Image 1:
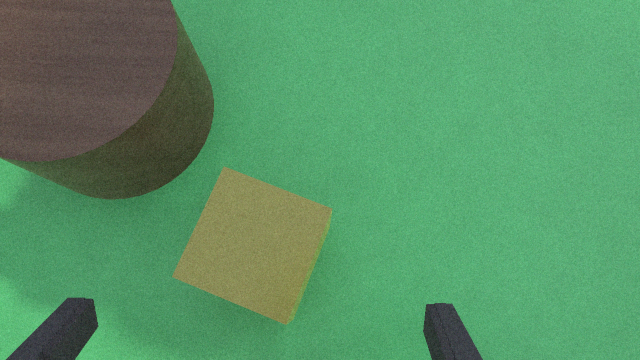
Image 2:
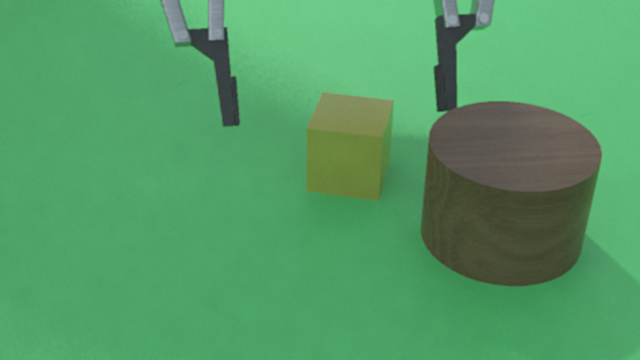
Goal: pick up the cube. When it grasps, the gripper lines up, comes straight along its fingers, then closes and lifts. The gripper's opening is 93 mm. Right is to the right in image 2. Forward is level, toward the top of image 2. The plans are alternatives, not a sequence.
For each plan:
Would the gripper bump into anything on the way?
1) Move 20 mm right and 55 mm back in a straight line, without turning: Yes
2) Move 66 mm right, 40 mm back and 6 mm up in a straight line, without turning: Yes
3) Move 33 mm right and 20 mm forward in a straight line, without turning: No
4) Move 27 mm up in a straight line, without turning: No
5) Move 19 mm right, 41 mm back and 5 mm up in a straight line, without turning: Yes
